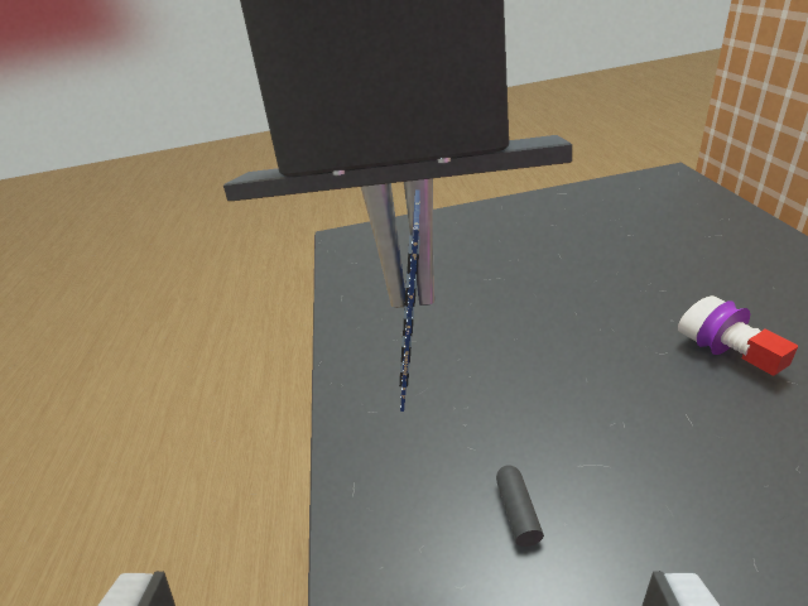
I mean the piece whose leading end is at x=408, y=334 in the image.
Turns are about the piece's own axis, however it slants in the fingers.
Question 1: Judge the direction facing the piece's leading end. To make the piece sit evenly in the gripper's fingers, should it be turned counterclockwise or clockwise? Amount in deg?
counterclockwise, 11°
